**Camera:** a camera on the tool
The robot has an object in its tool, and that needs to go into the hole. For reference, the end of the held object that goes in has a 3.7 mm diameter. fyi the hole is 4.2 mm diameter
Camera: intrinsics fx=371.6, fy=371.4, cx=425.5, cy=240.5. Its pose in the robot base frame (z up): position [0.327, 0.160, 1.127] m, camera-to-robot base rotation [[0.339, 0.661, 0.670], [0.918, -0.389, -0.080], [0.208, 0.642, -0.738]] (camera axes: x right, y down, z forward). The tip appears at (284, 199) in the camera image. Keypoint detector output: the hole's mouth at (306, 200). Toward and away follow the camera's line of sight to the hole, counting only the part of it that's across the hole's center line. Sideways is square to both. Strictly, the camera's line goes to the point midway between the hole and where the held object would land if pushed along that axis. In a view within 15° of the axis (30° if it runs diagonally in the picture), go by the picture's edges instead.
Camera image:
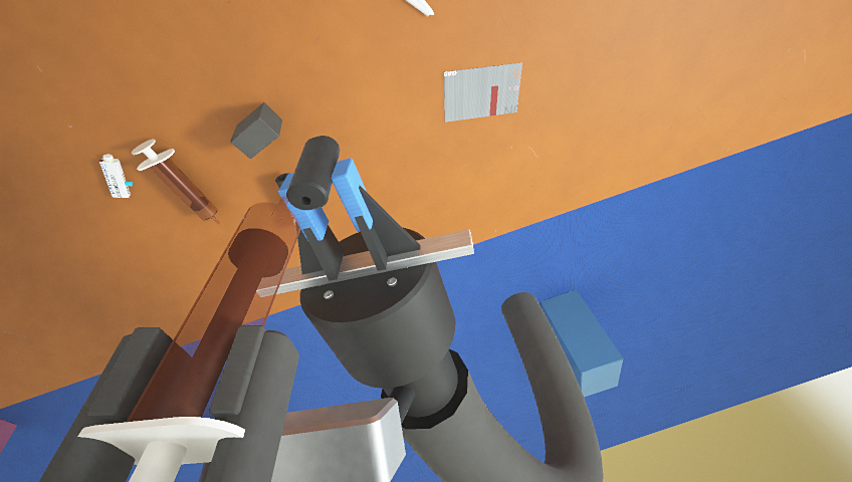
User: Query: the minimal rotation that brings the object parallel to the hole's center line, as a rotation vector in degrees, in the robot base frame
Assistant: [-1, 2, 0]
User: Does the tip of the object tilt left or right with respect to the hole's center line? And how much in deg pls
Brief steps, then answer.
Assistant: Tip at (284, 199)
50 mm back along its center line: (238, 298)
If it were straight, that would be at (246, 301)
The difference has a component of 8.4 px left
At about 3.58 px/mm, that's 8.4 / 3.58 = 2.3 mm
Its back end leans asin(2.3 / 50) = 3° that way, so its tip points right
So: 3° right
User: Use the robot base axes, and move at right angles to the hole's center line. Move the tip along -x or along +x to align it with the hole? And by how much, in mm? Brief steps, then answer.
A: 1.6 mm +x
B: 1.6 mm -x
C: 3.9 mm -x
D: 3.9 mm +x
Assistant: Move right ≈ 7.8 mm, along [0.73, 0.67, 0.13]
Move to the far side ≈ -2.6 mm, along [0.68, -0.72, -0.14]
x: 7.8 × 0.73 + -2.6 × 0.68 = 3.9 mm
So: D
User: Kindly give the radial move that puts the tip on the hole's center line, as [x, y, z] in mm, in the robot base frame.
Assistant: [3.9, 7.0, 1.3]
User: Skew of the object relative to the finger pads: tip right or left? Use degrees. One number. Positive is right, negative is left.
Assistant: 1
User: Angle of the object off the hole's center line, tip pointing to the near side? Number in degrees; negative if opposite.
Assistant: -1
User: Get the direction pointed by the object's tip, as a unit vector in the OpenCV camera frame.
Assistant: [0.00, -0.68, 0.73]
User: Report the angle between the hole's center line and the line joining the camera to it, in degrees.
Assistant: 41
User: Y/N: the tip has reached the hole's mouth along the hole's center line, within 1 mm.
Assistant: yes
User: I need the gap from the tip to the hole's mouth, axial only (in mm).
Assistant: 0.2
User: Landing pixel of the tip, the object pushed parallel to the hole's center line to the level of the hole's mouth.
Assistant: (285, 198)
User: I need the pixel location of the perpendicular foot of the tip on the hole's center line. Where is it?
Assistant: (305, 201)
